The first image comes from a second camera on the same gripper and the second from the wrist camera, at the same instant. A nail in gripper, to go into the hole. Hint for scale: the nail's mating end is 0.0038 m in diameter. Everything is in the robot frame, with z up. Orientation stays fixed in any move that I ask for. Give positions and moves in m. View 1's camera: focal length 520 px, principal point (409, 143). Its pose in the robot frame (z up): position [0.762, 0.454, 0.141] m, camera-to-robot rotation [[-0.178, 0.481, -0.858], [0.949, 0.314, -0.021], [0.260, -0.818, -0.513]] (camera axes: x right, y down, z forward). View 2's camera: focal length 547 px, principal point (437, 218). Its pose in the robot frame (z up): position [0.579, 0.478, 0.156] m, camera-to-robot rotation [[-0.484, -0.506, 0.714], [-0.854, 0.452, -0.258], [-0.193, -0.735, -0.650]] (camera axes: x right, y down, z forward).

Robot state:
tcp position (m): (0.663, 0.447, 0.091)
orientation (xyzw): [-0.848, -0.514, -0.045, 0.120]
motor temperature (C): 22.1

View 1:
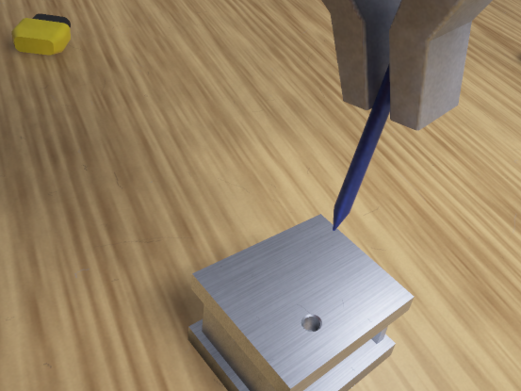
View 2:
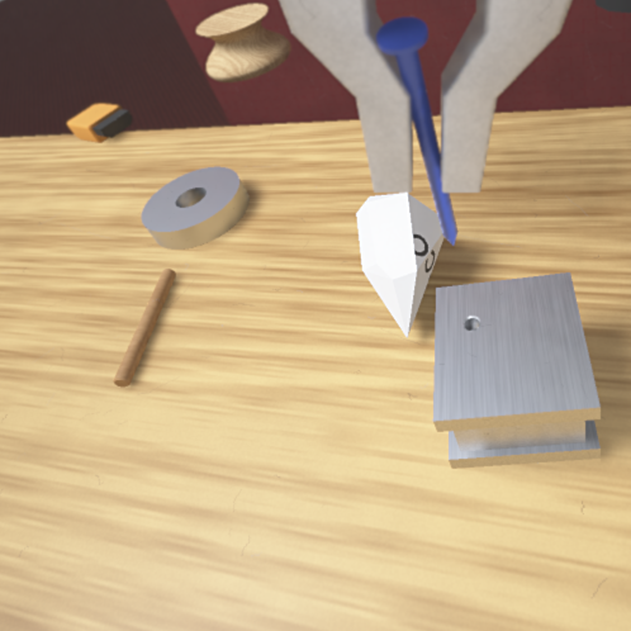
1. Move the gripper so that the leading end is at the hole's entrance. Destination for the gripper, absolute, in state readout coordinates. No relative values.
(0.663, 0.447, 0.058)
